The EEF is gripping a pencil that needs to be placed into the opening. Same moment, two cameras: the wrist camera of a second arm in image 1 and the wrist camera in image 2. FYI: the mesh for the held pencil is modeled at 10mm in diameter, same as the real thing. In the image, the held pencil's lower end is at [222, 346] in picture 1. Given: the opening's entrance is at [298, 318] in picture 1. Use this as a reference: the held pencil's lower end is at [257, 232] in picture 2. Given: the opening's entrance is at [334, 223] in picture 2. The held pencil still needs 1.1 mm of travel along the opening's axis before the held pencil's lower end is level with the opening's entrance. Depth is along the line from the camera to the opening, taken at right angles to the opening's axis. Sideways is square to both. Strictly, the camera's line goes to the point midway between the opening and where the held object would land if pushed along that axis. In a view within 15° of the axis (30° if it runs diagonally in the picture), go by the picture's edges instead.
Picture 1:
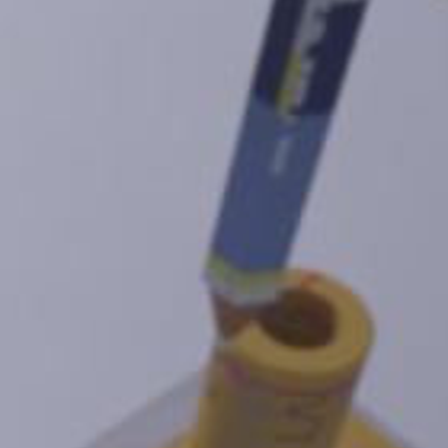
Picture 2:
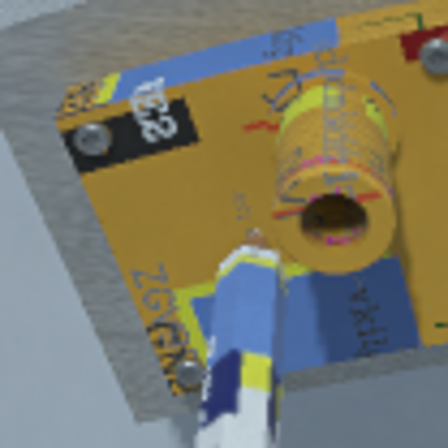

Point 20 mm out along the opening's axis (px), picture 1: [335, 195]
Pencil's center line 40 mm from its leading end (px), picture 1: [297, 82]
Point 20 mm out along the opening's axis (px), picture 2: [334, 288]
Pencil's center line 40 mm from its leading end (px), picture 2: [243, 381]
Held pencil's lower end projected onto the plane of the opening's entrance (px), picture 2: [257, 228]
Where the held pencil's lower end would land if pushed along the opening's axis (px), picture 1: [221, 353]
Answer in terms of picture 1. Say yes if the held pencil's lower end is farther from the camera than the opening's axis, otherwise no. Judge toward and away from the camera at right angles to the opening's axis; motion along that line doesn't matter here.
No
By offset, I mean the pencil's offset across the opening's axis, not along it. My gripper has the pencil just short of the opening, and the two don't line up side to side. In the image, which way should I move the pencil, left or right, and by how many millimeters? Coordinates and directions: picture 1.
Right, 7.7 mm
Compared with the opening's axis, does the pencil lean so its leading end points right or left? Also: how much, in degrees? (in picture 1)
Left, 1.0°
